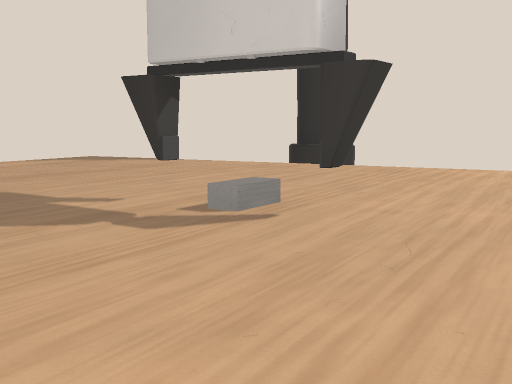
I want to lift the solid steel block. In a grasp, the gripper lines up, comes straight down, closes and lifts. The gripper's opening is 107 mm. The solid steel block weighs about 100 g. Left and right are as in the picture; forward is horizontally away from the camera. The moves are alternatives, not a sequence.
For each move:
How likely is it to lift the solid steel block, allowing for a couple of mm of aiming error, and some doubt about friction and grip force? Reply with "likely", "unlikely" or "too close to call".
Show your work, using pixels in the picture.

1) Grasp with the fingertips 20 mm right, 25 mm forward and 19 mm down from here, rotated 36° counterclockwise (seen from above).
Open fingertips: (188, 192) and (362, 191)
Their height above the table: 5 mm
Way in: clear.
The fingers overlap it by 9 mm from their tips.
They meet a corner or a slope.
That's too steep for friction to hold.
Answer: unlikely

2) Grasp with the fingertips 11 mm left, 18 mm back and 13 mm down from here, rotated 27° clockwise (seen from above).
Open fingertips: (184, 180) and (270, 200)
Their height above the table: 12 mm
Way in: clear.
The fingers overlap it by 2 mm from their tips.
They meet a corner or a slope.
That's too steep for friction to hold.
Answer: unlikely
